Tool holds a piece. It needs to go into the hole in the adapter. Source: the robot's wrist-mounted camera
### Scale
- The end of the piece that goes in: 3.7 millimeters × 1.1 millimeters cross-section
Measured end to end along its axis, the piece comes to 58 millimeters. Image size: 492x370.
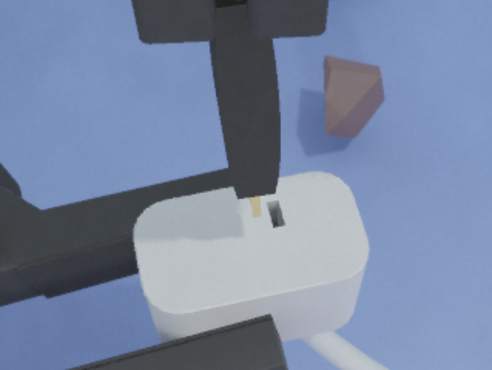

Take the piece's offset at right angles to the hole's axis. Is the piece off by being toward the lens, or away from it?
Toward the lens, 3 mm.
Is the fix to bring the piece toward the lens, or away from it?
Away from the lens, 3 mm.
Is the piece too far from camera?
No
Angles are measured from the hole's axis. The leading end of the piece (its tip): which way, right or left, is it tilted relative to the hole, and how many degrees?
Right, 3°
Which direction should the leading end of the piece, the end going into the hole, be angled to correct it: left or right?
left
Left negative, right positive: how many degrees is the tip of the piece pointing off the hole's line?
3°
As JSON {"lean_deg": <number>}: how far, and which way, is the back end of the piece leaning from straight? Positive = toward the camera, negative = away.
{"lean_deg": -9}
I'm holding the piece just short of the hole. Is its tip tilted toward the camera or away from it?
Toward the camera.
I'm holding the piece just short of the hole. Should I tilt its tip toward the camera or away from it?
Away from the camera.
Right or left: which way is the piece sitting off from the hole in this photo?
left
